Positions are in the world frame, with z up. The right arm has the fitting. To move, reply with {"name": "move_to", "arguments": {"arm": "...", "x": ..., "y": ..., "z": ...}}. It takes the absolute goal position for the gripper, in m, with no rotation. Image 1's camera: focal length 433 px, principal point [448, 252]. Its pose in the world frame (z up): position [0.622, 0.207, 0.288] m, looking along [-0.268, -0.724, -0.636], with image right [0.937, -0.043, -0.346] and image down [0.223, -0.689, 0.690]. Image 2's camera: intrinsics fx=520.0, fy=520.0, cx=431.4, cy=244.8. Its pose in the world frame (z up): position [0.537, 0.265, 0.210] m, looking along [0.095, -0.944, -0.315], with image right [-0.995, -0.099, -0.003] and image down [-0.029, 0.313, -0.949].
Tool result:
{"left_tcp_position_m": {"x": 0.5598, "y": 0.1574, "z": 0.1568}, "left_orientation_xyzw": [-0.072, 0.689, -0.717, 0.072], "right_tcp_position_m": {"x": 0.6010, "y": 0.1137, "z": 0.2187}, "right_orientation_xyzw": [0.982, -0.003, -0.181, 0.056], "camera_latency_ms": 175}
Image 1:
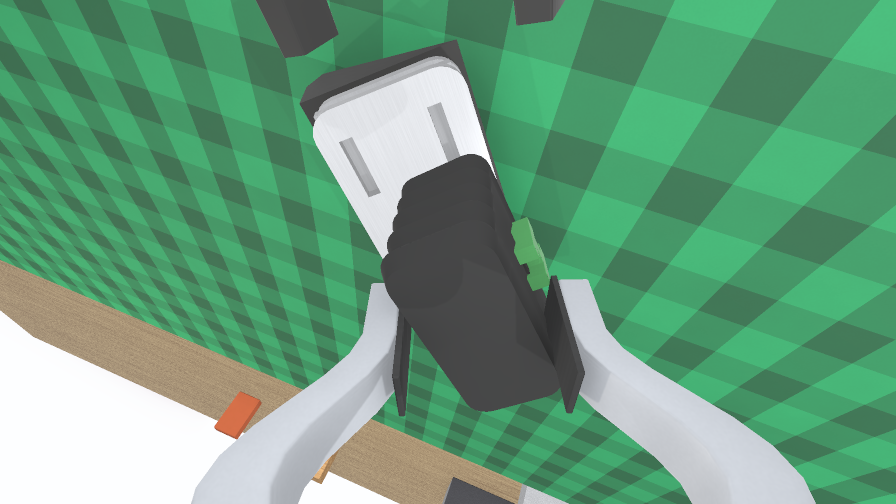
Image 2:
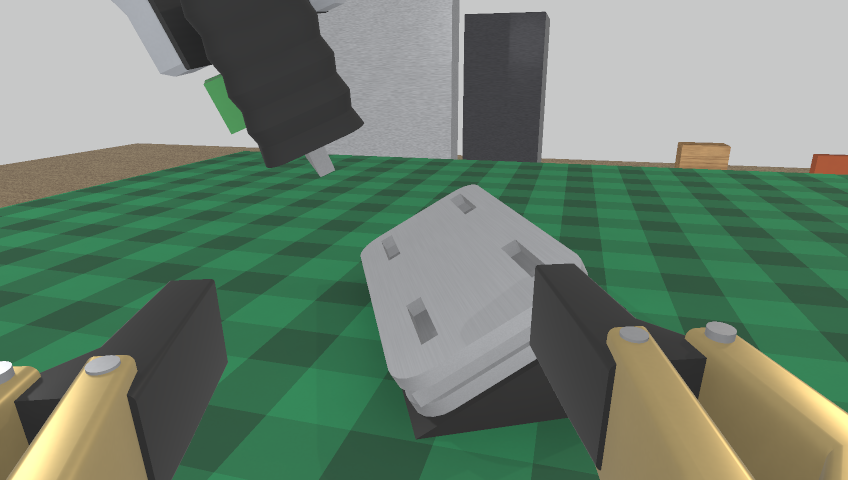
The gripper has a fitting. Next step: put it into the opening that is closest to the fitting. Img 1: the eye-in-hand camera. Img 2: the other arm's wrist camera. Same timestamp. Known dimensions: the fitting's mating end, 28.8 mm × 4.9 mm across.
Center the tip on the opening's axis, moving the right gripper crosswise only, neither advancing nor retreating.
{"name": "move_to", "arguments": {"arm": "right", "x": 0.5981, "y": 0.1207, "z": 0.2190}}

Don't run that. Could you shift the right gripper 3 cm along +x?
{"name": "move_to", "arguments": {"arm": "right", "x": 0.6310, "y": 0.1137, "z": 0.2187}}
